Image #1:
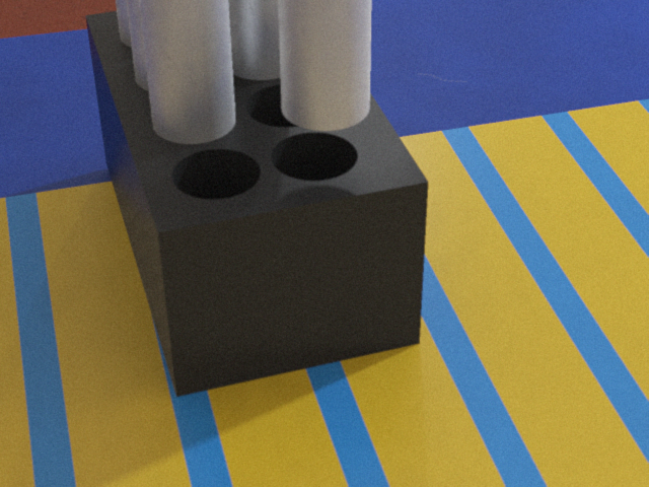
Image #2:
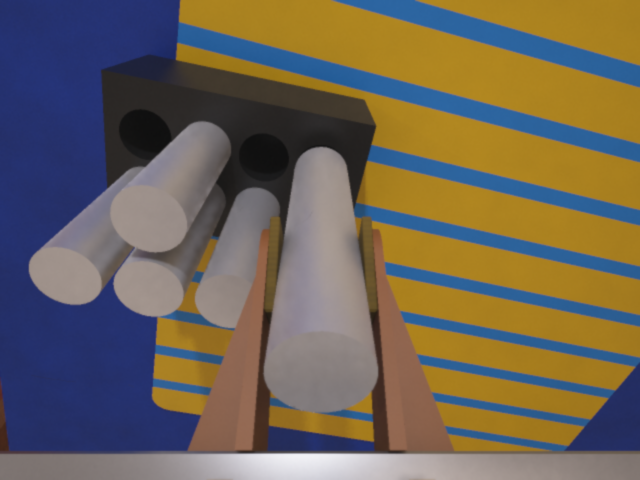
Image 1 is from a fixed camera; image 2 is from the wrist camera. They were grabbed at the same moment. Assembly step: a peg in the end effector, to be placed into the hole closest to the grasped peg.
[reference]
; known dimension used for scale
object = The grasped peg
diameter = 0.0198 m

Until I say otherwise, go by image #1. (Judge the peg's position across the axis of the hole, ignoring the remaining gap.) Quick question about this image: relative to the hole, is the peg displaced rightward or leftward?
It's displaced rightward.
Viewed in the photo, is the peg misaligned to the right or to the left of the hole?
Right
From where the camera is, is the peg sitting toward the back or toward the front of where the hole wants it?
back
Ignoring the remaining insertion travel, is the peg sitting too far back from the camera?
Yes.
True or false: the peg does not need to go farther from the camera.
True
